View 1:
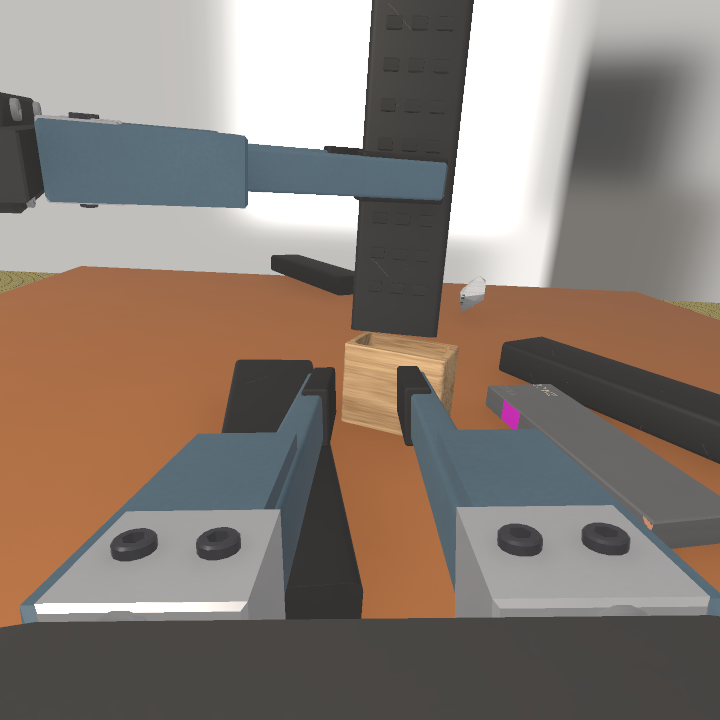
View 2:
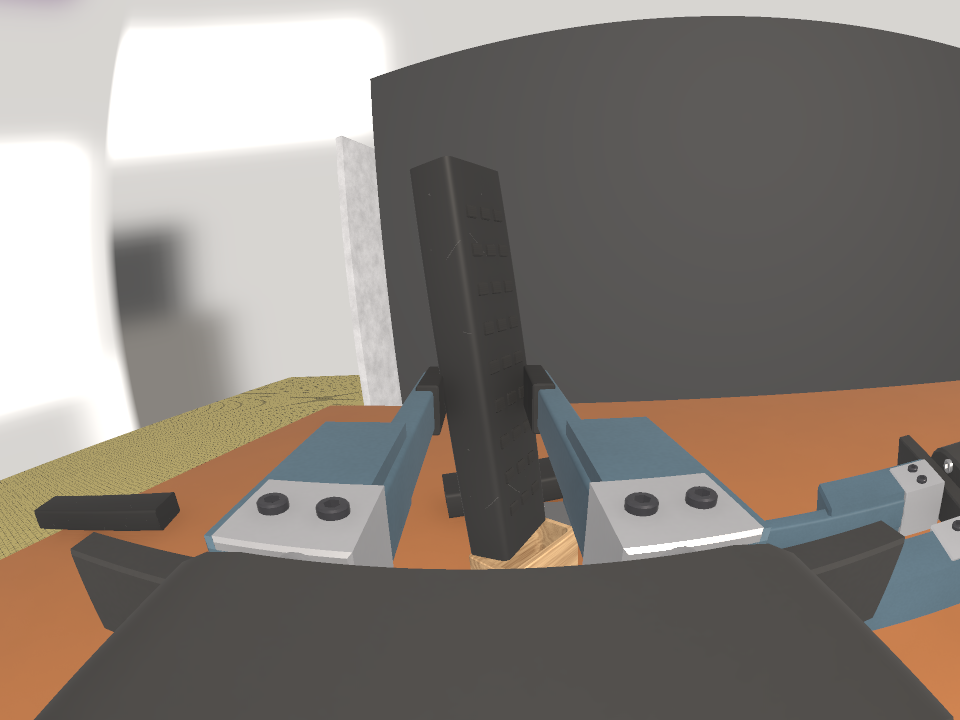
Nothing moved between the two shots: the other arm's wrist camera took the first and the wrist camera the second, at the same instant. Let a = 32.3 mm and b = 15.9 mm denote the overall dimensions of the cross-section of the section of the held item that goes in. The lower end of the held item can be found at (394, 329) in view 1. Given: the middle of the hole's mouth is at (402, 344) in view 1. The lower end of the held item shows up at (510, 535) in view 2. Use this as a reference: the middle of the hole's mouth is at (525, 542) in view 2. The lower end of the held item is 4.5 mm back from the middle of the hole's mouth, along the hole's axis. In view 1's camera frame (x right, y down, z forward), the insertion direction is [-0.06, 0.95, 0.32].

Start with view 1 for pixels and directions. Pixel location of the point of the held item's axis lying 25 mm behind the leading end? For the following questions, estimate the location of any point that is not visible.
(400, 263)

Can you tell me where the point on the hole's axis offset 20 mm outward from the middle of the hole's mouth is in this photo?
(407, 292)

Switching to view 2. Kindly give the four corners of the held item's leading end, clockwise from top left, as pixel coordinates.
(468, 554), (511, 513), (547, 517), (508, 562)

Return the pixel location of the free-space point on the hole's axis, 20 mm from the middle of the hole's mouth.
(521, 496)

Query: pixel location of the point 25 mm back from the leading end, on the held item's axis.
(501, 474)

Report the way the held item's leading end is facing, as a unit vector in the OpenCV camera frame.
[0.15, 0.98, 0.13]

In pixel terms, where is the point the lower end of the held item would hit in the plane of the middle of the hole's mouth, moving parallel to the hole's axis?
(511, 545)

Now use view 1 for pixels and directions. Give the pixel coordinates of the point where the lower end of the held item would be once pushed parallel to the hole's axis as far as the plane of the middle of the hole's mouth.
(393, 340)

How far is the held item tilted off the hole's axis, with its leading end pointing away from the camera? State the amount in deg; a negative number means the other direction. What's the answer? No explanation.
-3

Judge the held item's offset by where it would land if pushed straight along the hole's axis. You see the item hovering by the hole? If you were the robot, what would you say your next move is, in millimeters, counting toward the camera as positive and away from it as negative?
+4.2 mm

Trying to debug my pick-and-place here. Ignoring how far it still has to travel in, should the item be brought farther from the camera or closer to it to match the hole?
Closer

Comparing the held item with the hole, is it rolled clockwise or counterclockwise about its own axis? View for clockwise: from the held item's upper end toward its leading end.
counterclockwise

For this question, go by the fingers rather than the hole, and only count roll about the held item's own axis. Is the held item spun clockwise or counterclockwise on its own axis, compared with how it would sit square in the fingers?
clockwise

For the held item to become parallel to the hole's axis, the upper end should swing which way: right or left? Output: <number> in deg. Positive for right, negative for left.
0

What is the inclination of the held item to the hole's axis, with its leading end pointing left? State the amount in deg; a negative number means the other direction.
0

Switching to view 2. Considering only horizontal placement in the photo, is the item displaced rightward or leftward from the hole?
It's displaced leftward.
